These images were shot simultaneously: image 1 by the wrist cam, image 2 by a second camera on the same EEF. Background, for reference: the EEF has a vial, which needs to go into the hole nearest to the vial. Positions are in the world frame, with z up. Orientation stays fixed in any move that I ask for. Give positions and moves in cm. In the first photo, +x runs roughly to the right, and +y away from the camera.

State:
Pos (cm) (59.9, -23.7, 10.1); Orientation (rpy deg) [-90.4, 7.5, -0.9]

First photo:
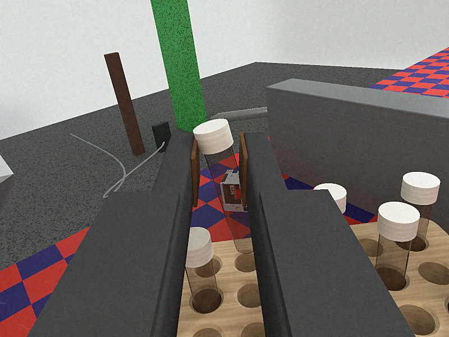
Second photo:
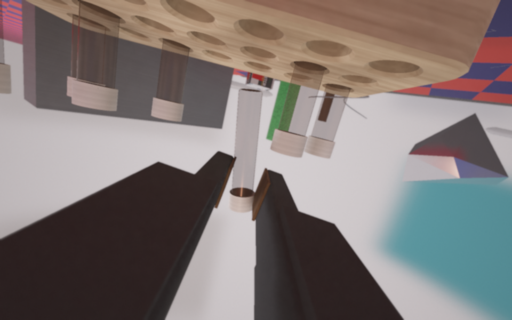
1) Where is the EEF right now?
(59.9, -23.7, 10.1)

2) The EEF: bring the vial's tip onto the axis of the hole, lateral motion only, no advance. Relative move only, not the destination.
(-0.2, 0.3, 0.0)
